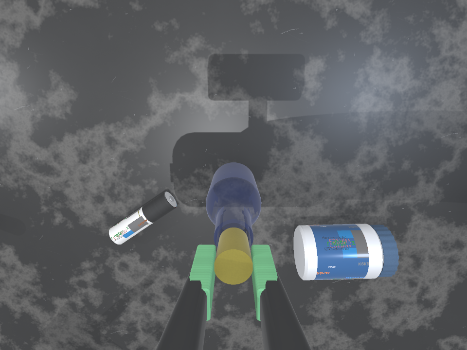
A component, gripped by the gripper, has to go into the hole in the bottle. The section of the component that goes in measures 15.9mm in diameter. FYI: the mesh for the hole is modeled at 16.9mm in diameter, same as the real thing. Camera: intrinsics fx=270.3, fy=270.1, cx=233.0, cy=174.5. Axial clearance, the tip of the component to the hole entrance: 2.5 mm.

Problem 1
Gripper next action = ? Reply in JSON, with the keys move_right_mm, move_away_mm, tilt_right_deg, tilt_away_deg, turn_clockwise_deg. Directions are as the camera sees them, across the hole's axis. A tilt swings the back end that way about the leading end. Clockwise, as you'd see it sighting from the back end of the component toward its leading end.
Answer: {"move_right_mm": 0.0, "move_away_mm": -0.5, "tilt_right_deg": 0, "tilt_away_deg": 0, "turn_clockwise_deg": 0}
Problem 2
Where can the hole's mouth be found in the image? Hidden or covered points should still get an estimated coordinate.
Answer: [233, 237]
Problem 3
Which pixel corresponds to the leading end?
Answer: [233, 240]
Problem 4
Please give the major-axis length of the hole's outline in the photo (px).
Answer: 32
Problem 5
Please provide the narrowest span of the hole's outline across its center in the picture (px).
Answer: 29
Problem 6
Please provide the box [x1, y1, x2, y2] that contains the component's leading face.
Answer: [219, 227, 248, 254]
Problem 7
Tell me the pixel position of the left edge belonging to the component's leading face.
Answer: [219, 240]
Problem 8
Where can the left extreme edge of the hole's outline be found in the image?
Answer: [217, 237]
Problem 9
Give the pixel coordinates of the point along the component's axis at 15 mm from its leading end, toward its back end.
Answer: [233, 255]
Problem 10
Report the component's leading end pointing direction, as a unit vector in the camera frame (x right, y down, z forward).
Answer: [0.00, -0.22, 0.98]
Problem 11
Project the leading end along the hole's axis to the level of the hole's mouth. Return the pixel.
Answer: [233, 238]
